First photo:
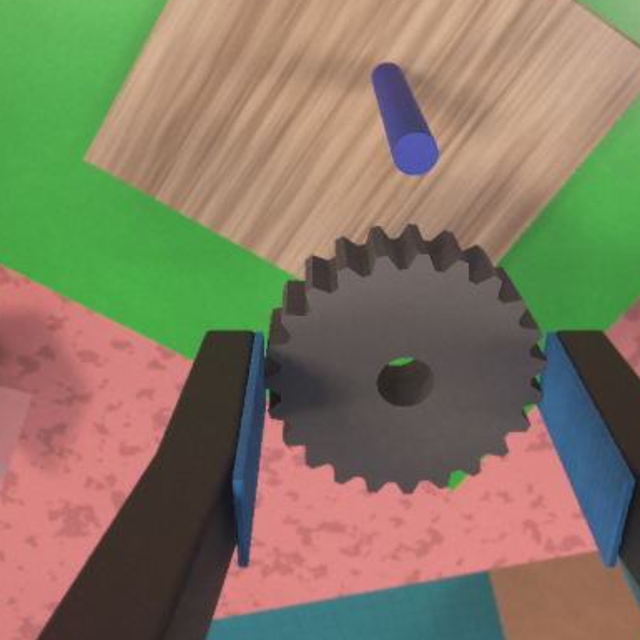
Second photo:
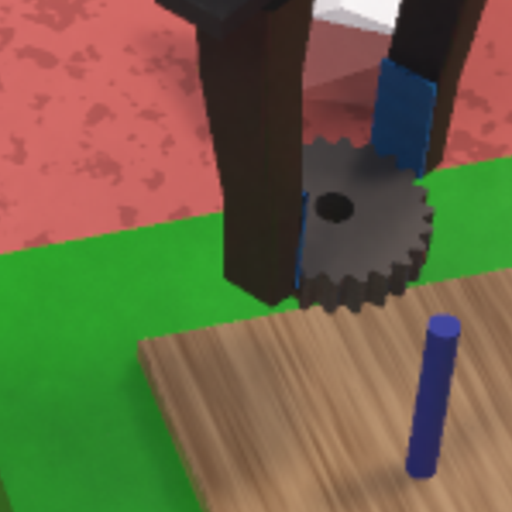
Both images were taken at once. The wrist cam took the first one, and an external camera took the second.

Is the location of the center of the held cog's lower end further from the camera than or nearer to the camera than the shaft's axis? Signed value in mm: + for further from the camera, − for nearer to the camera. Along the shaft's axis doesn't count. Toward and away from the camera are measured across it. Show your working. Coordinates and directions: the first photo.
The first photo: leading end at (396, 342), shaft at (415, 154)
The second photo: leading end at (328, 239), shaft at (444, 325)
Let g be the gap along the axis, d the offset away from the first photo's camera, and s the offset to the right in the first photo
s ≈ -9.4 mm
In the first photo it looks 27.2 mm out along the axis: 0.37 g + 0.92 d + 0.12 s = 27.2
In the second photo it looks 13.8 mm out along the axis: 0.68 g + 0.18 d - 0.71 s = 13.8
Solving: g = 2.6 mm, d = 29.7 mm
Answer: +29.7

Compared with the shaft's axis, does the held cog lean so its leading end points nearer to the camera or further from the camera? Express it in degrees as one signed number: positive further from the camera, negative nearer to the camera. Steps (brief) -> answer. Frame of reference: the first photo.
If it were straight, the held cog would be seen about 37° from end-on
It's seen about 34° from end-on
Its tail end leans 37 - 34 = 3° nearer to the camera, so its leading end points further from the camera
Answer: +3

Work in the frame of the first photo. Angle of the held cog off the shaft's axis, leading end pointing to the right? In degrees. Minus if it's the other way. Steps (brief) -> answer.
Leading end at (396, 342)
10 mm back along its center line: (405, 381)
If it were straight, that would be at (403, 384)
The difference has a component of 2.3 px to the right
At about 6.87 px/mm, that's 2.3 / 6.87 = 0.3 mm
Its tail end leans asin(0.3 / 10) = 2° that way, so its leading end points to the left
Answer: -2
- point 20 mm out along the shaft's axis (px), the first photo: (437, 214)
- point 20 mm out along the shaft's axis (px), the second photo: (455, 258)
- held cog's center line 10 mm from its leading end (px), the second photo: (333, 208)
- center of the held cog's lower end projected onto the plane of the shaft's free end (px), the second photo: (327, 247)
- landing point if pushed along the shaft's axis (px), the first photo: (395, 333)
